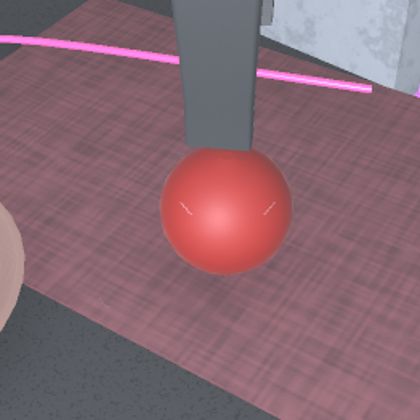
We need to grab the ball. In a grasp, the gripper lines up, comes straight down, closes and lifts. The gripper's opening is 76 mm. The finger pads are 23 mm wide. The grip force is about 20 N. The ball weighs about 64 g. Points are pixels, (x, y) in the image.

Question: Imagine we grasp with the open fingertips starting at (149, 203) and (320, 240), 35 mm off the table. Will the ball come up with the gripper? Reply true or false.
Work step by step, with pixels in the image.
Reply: Way in: clear.
The fingers overlap it by 24 mm from their tips.
Width at the pads: 56 mm
Once gripped, the pads press on it about 15° from head-on.
Weight: about 64 g
Center of mass: (226, 208), 13 mm horizontally from the middle of where it's gripped
The pads can hold that.
Answer: true
